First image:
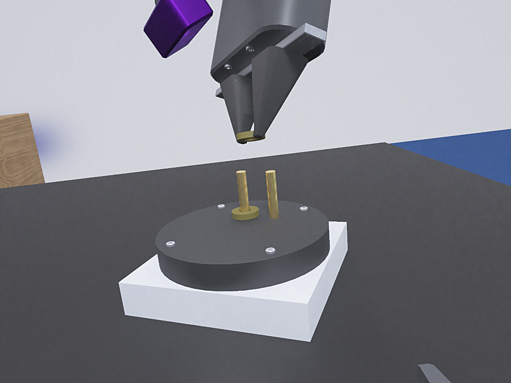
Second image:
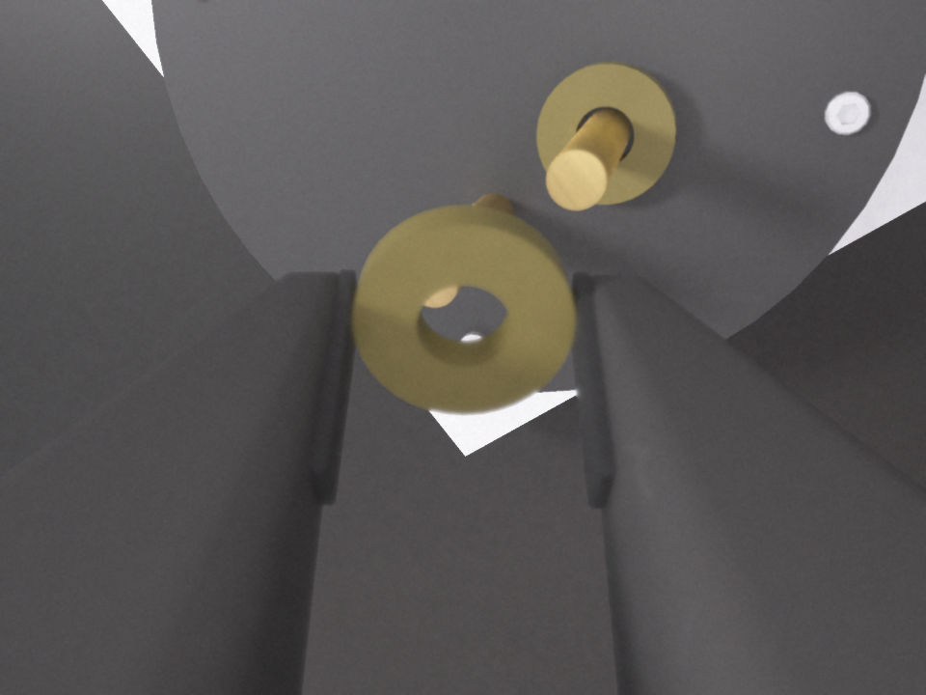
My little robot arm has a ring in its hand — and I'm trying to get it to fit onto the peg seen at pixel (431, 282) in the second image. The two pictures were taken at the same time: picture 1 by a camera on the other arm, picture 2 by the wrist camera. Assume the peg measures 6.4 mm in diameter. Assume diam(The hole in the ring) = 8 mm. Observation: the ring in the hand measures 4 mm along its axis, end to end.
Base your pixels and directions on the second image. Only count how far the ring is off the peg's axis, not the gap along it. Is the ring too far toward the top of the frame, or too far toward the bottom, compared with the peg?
Too far toward the top
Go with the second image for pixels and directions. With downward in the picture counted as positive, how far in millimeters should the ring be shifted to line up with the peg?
+6 mm
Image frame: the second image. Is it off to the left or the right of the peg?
right
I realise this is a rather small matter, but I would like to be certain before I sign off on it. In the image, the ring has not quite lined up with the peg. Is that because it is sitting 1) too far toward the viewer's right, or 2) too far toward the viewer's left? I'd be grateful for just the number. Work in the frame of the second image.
1
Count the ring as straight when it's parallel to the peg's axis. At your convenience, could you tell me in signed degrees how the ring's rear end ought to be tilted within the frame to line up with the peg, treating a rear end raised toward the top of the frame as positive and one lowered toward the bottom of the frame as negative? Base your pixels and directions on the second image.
+8°
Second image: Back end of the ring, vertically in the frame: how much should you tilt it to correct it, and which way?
8°, up
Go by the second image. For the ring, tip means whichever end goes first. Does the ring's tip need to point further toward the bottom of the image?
Yes
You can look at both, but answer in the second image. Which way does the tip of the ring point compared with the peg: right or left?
Left
